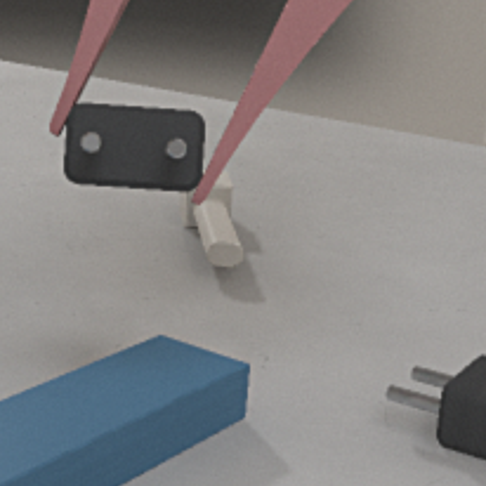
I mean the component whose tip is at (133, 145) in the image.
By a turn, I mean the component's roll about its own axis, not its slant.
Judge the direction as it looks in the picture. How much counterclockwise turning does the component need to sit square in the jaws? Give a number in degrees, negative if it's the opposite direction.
-22
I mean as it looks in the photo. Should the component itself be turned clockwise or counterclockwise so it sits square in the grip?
Clockwise
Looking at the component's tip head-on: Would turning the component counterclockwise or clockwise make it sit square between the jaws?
Clockwise
